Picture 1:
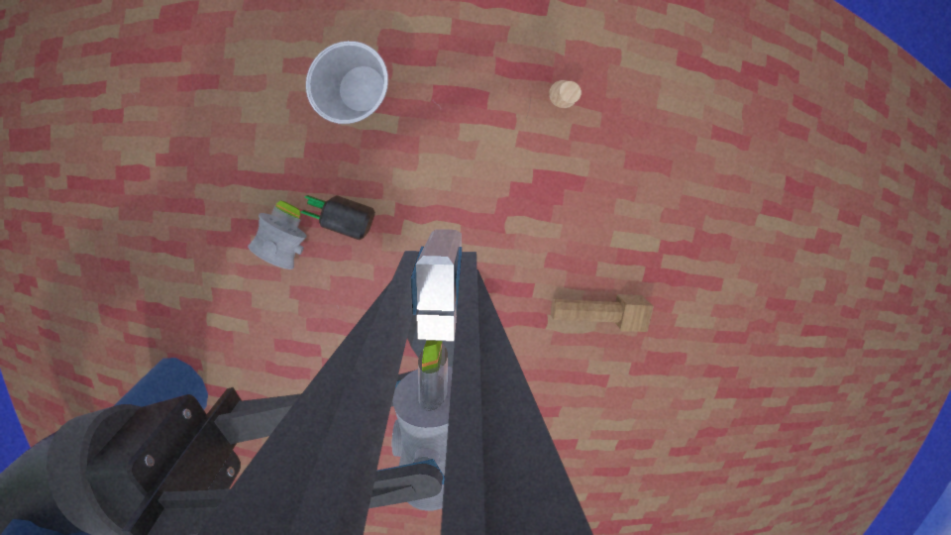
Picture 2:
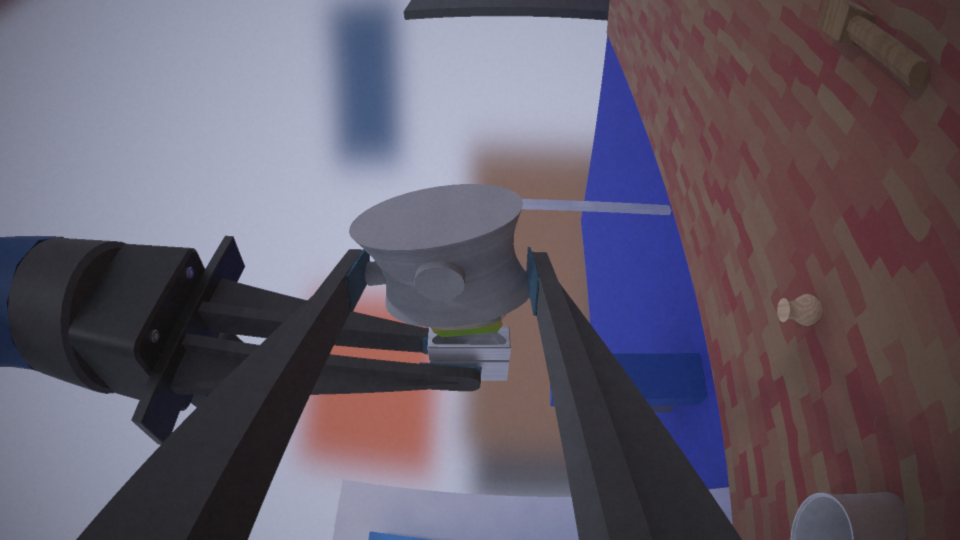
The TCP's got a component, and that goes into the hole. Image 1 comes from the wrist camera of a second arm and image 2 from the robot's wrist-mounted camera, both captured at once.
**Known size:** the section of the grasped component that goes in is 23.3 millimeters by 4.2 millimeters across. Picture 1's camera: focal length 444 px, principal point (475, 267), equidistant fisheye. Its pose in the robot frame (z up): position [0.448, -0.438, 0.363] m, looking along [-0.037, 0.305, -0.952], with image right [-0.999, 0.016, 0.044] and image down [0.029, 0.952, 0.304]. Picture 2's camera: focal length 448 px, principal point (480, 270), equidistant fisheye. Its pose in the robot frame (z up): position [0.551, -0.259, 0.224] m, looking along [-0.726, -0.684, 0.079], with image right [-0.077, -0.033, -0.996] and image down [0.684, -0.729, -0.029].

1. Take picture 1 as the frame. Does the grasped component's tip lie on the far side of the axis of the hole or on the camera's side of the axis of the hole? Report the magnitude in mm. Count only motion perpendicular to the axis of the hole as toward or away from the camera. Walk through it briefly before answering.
Picture 1: tip at (433, 336), hole at (441, 317)
Picture 2: tip at (469, 330), hole at (469, 336)
Let g be the gap along the axis, d the offset away from picture 1's camera, and s the offset to the right in picture 1
s ≈ -2.7 mm
In picture 1 it looks 6.1 mm out along the axis: 0.89 g - 0.45 d - 0.01 s = 6.1
In picture 2 it looks 0.1 mm across the axis (right is positive): 0.99 d + 0.14 s = 0.1
Solving: g = 7.1 mm, d = 0.5 mm
Answer: Far side, 0.5 mm
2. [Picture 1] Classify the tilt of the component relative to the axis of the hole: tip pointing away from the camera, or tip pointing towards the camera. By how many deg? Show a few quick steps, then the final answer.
Tip at (433, 336)
30 mm back along its center line: (433, 420)
If it were straight, that would be at (435, 411)
The difference has a component of 10.3 px towards the camera
At about 1.85 px/mm, that's 10.3 / 1.85 = 5.6 mm
Its tail end leans asin(5.6 / 30) = 11° that way, so its tip points away from the camera
Answer: Away, 11 deg
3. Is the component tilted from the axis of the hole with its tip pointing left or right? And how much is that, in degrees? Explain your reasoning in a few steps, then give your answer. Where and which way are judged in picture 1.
Tip at (433, 336)
30 mm back along its center line: (433, 420)
If it were straight, that would be at (435, 411)
The difference has a component of 2.3 px left
At about 2.94 px/mm, that's 2.3 / 2.94 = 0.8 mm
Its tail end leans asin(0.8 / 30) = 2° that way, so its tip points right
Answer: Right, 2 deg
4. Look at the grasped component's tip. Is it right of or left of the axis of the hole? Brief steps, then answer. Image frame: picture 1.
Tip at (433, 336), hole at (441, 317)
Gap along the axis ≈ 7.1 mm
Pushed straight in, it lands at (432, 316)
Its miss has a component of 8.9 px left
Scale that way ≈ 3.28 px/mm
Offset = 8.9 / 3.28 = 2.7 mm
Answer: Left
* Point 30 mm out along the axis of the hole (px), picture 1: (443, 396)
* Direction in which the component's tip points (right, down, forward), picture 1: [0.03, -0.99, -0.17]
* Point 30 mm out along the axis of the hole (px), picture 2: (468, 277)
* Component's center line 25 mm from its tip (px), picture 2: (453, 280)
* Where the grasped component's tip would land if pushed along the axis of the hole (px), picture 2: (469, 342)
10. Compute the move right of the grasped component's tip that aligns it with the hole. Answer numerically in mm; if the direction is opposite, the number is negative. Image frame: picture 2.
-0.1
